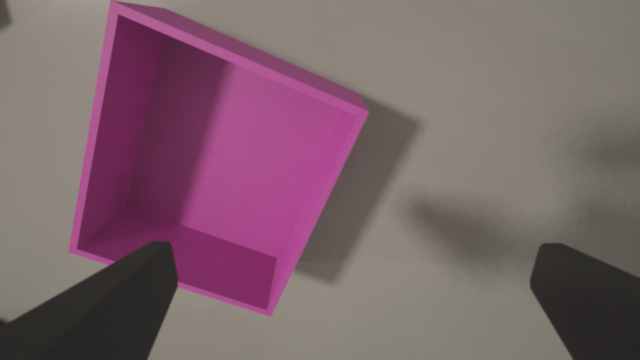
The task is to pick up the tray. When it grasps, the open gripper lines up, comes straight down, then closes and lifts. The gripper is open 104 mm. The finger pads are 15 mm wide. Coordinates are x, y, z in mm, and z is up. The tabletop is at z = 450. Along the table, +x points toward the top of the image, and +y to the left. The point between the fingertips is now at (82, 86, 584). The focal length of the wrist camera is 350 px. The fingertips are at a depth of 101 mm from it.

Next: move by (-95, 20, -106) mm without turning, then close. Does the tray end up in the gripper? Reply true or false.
false

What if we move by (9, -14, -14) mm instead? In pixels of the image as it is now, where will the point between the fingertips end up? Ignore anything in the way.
(394, 211)

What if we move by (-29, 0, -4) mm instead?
(350, 327)

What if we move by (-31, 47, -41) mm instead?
(235, 264)

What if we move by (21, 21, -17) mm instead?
(283, 173)

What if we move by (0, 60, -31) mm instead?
(185, 211)

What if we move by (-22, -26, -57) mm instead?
(398, 228)
